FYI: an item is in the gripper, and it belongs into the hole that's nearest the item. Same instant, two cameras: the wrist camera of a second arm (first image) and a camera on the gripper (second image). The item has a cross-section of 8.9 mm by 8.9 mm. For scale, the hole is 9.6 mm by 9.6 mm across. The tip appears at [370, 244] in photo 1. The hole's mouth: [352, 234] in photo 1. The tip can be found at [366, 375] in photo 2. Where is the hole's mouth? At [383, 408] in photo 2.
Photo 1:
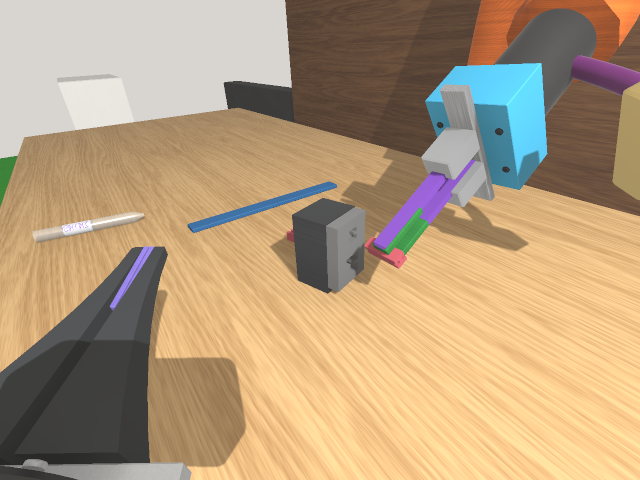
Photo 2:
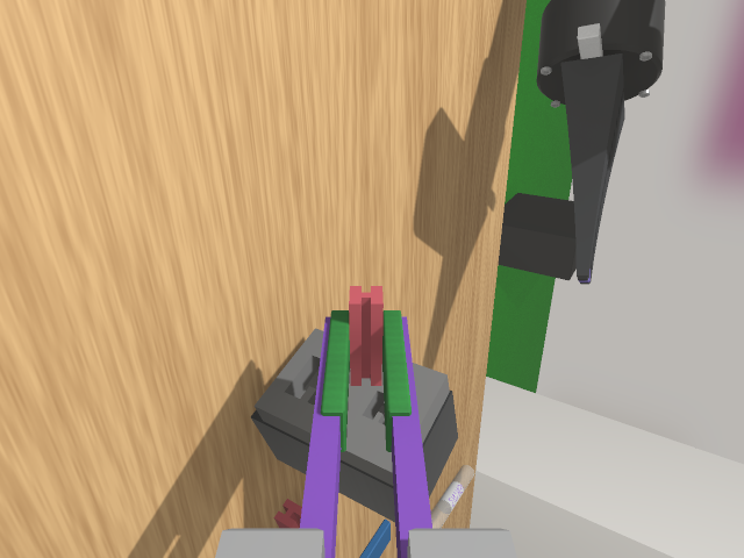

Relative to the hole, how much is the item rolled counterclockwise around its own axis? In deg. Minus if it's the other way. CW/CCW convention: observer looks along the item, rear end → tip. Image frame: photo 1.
+32

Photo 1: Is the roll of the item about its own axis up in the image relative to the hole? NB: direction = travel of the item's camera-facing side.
no

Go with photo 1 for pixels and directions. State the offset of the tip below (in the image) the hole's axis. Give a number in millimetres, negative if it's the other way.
+3

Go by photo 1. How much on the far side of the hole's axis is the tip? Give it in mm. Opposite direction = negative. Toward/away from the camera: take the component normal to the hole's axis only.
+1

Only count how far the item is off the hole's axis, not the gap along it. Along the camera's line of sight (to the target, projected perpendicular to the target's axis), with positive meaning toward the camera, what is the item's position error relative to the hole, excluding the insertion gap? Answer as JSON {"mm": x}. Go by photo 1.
{"mm": -1}

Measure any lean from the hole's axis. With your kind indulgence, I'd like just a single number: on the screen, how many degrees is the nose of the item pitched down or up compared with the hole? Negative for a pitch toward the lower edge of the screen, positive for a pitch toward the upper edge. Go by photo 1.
+7°

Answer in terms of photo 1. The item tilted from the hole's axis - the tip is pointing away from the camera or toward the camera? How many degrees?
away, 15°

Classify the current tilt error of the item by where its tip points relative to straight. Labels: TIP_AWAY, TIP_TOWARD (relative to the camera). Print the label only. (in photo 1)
TIP_AWAY

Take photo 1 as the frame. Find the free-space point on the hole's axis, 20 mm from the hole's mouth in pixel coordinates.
[377, 242]

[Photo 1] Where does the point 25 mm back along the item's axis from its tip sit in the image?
[397, 258]

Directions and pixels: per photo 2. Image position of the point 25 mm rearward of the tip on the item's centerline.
[366, 303]

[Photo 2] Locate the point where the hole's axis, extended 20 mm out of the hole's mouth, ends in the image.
[371, 369]

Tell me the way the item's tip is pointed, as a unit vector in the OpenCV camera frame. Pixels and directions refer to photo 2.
[0.00, 0.87, 0.50]

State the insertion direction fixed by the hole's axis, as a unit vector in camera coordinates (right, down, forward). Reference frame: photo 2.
[0.19, 0.72, 0.66]

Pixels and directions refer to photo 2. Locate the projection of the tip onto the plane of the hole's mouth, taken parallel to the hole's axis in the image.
[374, 403]

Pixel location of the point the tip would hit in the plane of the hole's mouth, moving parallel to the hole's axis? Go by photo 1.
[352, 239]
